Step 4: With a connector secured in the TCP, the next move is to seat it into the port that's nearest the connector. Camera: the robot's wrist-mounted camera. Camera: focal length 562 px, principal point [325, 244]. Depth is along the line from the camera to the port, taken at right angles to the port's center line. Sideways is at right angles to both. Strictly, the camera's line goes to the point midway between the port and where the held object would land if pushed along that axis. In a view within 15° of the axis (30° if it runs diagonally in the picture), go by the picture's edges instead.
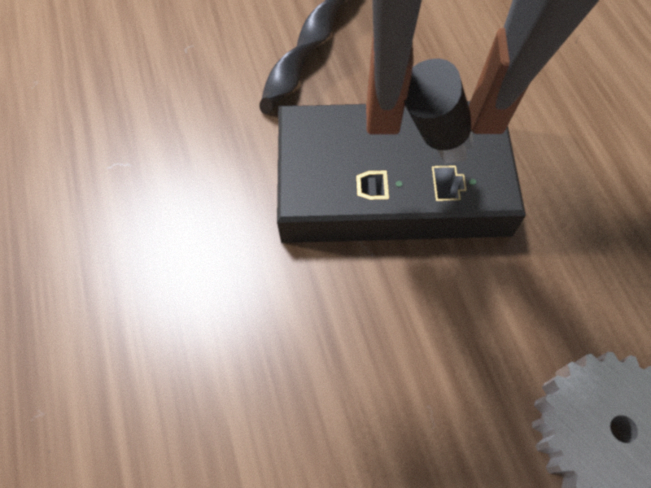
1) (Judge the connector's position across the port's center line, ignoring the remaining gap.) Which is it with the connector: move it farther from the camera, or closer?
Move it closer to the camera, 3.5 mm.

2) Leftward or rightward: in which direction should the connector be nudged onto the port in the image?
Rightward

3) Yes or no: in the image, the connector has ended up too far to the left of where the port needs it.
Yes

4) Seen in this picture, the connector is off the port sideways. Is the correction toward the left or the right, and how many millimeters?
Toward the right, 1.4 mm

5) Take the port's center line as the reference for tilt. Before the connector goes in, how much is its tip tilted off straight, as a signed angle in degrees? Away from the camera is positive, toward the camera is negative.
+21°

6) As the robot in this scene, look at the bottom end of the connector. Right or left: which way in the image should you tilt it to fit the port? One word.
left

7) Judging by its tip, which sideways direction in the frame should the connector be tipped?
Left
